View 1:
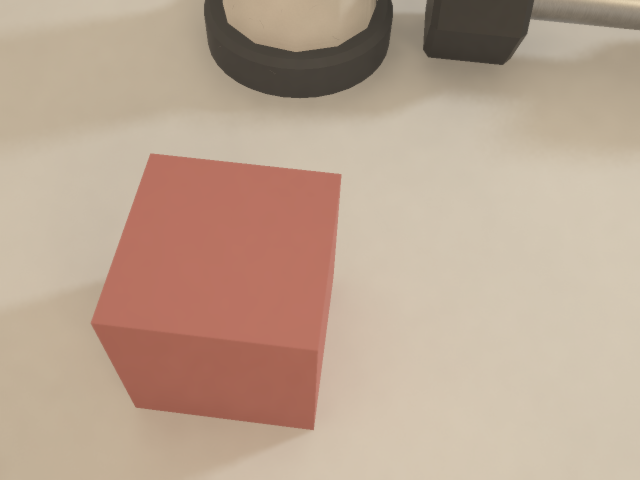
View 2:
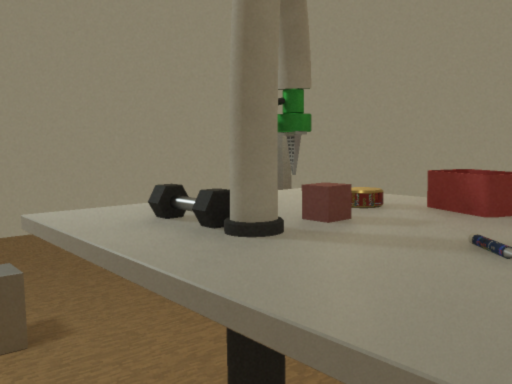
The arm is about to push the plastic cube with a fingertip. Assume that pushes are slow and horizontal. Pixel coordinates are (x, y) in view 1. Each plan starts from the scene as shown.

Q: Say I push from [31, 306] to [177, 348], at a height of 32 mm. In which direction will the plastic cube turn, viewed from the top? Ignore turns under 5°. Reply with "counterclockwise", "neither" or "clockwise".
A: counterclockwise

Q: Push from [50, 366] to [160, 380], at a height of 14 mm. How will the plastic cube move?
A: It slides, and turns counterclockwise by about 25° (seen from above).
